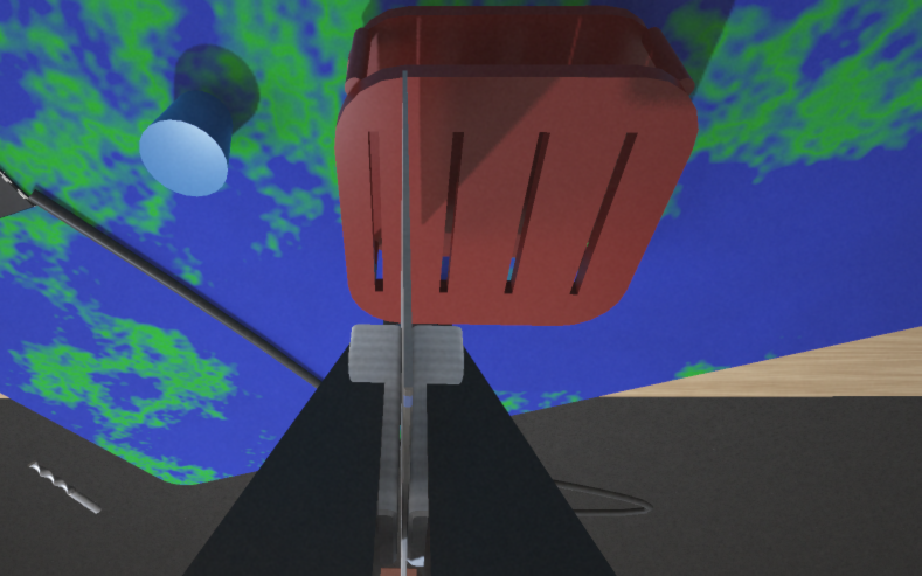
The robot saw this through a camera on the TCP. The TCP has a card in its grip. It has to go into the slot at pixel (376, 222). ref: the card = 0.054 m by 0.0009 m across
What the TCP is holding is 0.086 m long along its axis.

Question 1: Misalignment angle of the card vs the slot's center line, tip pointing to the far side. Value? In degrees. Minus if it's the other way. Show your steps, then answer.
If it were straight, the card would be seen about 35° from end-on
It's seen about 29° from end-on
Its tail end leans 35 - 29 = 6° to the near side, so its tip points to the far side
So: +6

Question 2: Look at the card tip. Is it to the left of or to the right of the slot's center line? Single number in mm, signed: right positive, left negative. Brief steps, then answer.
Tip at [403, 188], slot at [376, 222]
Gap along the axis ≈ 12.0 mm
Pushed straight in, it lands at [404, 160]
Its miss has a component of 24.2 px right
Scale that way ≈ 3.7 px/mm
Offset = 24.2 / 3.7 = 6.5 mm
So: +6.5

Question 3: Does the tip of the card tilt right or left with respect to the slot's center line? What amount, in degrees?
1° left

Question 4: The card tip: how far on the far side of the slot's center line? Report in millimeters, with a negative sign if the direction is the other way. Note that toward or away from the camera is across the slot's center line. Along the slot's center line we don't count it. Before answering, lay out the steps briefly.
Tip at [403, 188], slot at [376, 222]
Gap along the axis ≈ 12.0 mm
Pushed straight in, it lands at [404, 160]
Its miss has a component of 63.6 px to the near side
Scale that way ≈ 3.12 px/mm
Offset = 63.6 / 3.12 = 20.4 mm
So: -20.4
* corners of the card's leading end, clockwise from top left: [402, 77], [407, 77], [404, 273], [401, 273]
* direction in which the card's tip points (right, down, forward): [0.02, -0.72, 0.70]
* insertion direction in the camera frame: [0.04, -0.79, 0.62]
